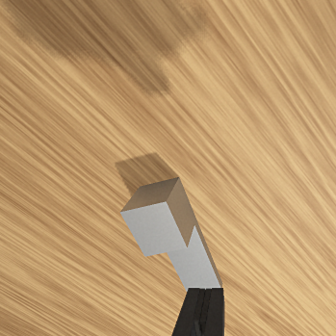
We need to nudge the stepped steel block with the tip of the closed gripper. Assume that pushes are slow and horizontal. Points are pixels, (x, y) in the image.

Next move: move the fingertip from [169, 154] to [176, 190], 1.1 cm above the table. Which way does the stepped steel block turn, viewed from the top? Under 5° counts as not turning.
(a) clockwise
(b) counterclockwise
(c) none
c
